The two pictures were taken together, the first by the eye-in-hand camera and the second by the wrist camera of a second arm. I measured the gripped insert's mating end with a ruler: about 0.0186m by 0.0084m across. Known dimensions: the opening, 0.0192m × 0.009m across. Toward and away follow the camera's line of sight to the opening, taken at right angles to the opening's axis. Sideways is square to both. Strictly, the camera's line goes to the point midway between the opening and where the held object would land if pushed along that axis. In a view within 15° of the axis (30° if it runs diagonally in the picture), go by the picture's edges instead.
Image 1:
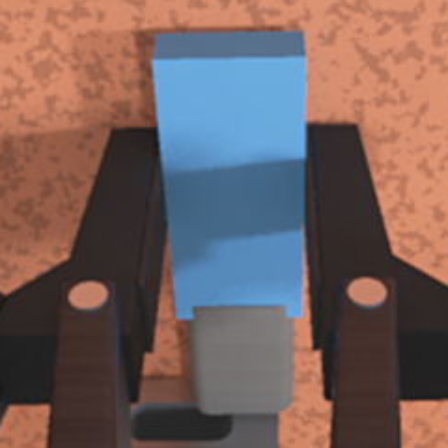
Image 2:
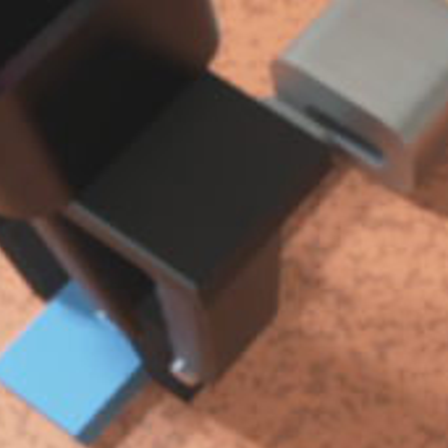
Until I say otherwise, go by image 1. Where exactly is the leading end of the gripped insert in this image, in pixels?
(243, 396)
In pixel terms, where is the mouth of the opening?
(180, 421)
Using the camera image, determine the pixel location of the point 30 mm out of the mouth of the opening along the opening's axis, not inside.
(169, 303)
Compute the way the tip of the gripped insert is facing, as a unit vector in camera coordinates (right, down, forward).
[0.02, 0.80, 0.60]
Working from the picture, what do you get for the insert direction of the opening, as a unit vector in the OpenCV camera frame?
[0.02, 0.80, 0.60]
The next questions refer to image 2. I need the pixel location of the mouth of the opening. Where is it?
(345, 137)
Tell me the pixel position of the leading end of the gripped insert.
(300, 123)
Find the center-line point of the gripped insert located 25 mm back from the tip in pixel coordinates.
(218, 212)
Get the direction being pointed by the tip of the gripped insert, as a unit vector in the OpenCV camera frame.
[0.58, -0.73, 0.37]
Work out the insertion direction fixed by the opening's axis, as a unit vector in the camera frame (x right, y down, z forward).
[0.58, -0.73, 0.37]
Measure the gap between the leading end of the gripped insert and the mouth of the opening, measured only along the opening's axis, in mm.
0.4
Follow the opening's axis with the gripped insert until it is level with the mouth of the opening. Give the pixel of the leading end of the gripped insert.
(301, 122)
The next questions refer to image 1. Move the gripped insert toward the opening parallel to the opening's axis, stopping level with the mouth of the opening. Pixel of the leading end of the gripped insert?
(243, 398)
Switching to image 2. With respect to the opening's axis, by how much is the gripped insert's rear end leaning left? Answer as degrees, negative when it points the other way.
-0.3
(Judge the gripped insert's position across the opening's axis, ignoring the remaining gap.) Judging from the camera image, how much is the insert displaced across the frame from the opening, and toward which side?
8.1 mm toward the left
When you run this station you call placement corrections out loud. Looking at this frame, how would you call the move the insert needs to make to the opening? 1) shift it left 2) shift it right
2
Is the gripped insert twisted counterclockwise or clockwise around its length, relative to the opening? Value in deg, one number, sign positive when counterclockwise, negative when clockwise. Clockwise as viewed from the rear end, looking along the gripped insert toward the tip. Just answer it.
0.0
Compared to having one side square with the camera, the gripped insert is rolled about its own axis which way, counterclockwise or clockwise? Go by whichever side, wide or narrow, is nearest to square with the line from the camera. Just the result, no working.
counterclockwise
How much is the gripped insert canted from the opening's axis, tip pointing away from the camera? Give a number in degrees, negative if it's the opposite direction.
0.0
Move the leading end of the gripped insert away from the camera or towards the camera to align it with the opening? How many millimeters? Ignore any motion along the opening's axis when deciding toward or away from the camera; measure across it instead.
9.7 mm towards
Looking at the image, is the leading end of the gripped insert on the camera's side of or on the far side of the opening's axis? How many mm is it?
9.7 mm to the far side
